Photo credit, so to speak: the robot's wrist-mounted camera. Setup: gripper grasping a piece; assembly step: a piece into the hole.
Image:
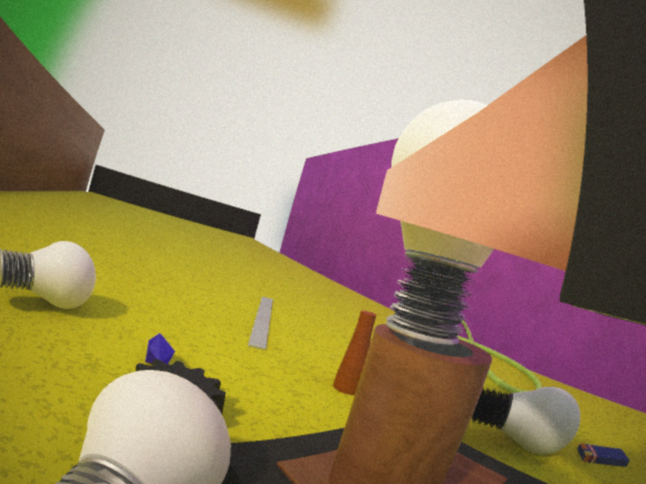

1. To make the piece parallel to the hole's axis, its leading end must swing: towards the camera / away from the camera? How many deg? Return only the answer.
1.4° away
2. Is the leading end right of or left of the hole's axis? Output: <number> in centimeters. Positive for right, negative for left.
-0.47
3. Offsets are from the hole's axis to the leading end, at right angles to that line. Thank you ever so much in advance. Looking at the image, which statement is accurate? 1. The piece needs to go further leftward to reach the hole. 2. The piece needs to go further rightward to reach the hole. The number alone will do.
2
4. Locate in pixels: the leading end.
(421, 334)
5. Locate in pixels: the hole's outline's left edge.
(394, 331)
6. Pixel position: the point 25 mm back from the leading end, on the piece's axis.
(441, 261)
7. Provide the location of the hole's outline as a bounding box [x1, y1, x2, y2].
[394, 329, 473, 357]
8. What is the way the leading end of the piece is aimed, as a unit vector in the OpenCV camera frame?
[-0.26, 0.96, -0.10]
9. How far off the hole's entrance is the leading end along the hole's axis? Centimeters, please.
0.16 cm
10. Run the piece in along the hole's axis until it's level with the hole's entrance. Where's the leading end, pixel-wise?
(420, 338)
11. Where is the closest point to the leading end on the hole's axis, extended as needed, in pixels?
(435, 338)
